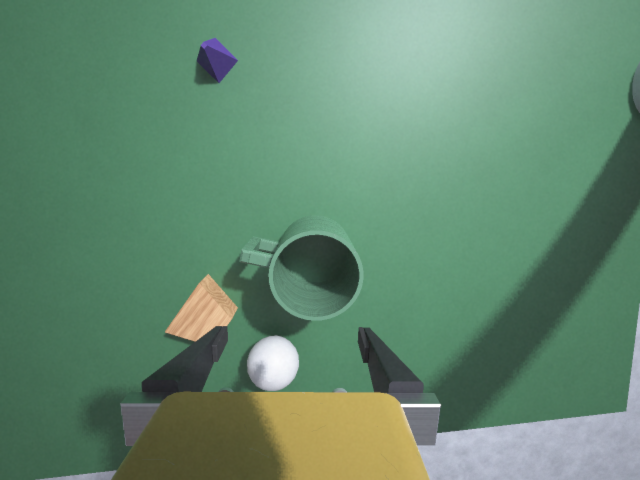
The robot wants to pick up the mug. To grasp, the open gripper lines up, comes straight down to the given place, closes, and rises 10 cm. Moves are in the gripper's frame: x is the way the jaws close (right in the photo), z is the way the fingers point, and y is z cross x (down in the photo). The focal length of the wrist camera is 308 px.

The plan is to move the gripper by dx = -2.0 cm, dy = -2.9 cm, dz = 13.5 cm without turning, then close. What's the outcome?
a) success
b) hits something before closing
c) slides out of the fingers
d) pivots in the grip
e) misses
b

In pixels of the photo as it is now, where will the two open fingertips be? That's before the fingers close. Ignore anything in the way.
[244, 223] and [314, 225]

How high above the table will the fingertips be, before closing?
6.5 cm
